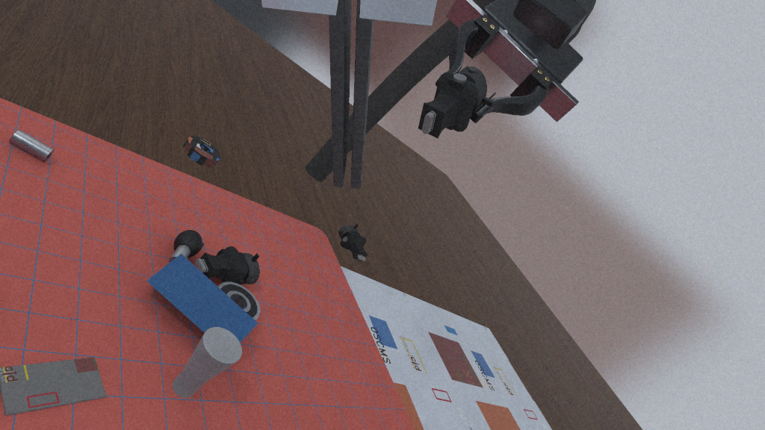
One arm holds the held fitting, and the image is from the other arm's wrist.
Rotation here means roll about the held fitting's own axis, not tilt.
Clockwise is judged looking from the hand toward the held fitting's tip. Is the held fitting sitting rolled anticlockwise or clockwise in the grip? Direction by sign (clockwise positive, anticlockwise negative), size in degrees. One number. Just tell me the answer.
21
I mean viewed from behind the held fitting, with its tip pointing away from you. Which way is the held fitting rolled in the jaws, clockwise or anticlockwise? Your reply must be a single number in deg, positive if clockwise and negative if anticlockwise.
21
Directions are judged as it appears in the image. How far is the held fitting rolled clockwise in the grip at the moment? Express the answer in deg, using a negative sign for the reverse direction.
-21
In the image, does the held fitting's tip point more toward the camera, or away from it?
toward
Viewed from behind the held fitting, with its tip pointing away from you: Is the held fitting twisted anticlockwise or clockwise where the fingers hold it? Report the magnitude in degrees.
21° clockwise
